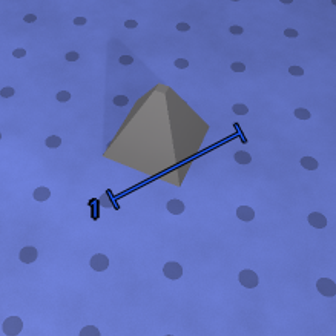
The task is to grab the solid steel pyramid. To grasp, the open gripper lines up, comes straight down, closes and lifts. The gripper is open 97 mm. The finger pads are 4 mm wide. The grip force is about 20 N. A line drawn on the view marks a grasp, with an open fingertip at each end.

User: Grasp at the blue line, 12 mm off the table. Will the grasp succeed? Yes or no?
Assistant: No
